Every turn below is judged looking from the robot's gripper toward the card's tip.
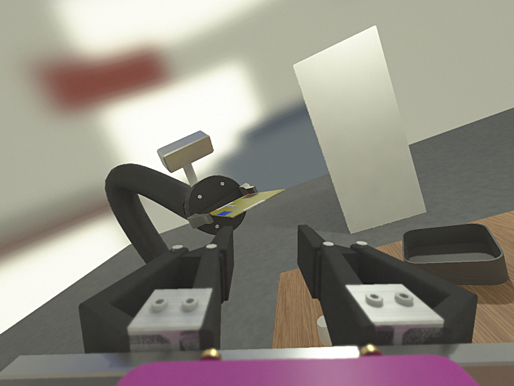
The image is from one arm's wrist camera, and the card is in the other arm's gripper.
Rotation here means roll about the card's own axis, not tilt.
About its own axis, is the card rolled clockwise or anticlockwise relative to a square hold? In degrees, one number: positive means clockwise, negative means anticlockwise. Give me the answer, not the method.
-5

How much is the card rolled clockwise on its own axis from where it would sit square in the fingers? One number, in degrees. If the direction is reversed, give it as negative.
-5

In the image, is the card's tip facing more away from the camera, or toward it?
Toward
